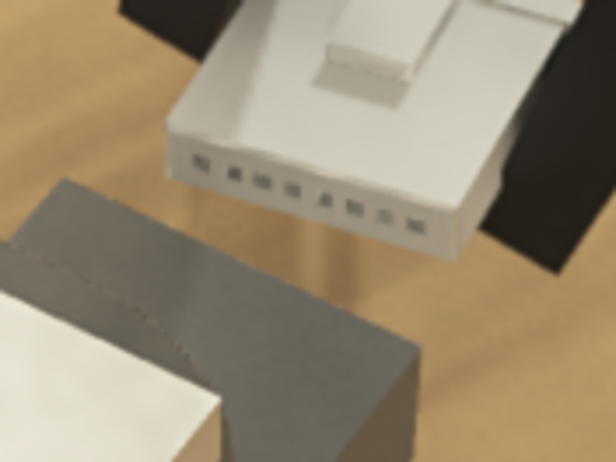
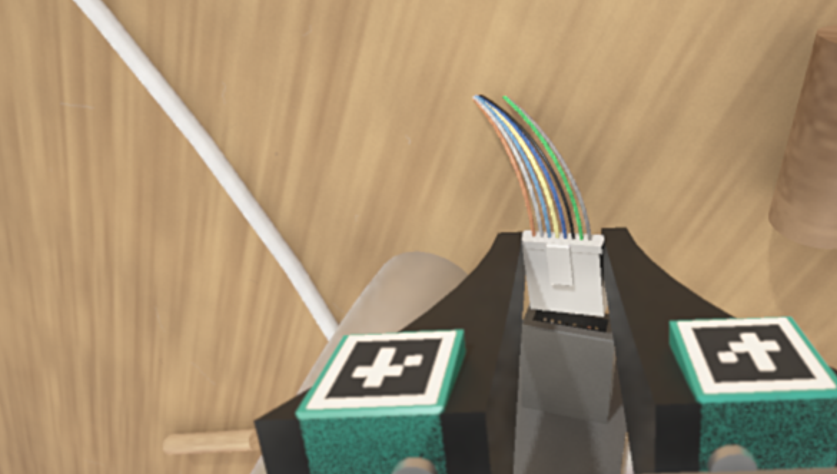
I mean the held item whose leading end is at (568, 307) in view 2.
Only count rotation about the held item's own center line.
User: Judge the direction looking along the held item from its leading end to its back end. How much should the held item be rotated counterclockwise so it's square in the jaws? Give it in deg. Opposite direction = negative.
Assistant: -18
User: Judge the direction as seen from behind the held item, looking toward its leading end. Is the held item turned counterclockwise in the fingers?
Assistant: no
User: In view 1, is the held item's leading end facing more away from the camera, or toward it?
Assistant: toward
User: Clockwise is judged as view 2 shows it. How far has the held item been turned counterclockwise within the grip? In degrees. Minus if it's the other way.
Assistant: -18
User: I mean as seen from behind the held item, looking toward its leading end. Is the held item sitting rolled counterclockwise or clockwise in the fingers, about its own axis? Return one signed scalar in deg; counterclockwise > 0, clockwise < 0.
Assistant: -18
